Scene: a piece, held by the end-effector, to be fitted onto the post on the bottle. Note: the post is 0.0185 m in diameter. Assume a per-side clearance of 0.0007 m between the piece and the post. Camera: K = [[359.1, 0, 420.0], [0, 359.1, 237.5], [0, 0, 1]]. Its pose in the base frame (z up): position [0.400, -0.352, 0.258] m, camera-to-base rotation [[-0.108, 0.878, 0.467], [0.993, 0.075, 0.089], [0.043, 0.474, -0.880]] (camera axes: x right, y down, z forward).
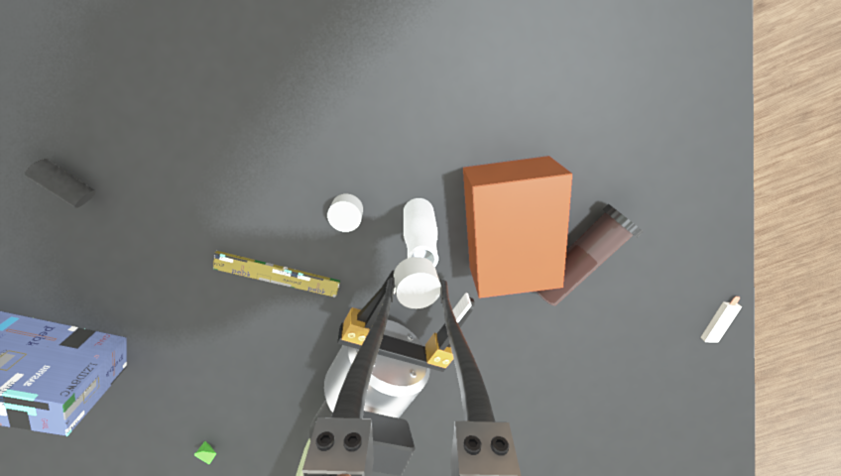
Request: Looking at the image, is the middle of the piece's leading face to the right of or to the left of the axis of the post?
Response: Left
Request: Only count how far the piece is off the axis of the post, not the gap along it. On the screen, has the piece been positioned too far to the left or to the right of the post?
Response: It has been positioned too far to the left.
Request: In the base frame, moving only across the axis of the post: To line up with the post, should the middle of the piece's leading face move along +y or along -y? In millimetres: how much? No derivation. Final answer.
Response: 5.4 mm +y
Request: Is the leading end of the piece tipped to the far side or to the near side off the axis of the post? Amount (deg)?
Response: 3° to the near side
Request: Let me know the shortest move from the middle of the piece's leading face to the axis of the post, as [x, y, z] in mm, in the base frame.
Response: [-0.5, 5.4, 0.0]
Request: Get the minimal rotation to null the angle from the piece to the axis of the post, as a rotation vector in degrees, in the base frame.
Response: [7, -2, 0]
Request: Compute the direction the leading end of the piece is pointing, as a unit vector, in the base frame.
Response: [-0.03, -0.12, -0.99]
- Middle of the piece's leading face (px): (414, 273)
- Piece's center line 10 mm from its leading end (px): (417, 284)
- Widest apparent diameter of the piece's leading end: 42 px
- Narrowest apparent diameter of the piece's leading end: 33 px
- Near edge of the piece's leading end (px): (413, 256)
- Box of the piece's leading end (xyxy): [393, 256, 435, 290]
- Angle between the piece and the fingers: 10°
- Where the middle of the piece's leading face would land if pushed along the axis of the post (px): (414, 259)
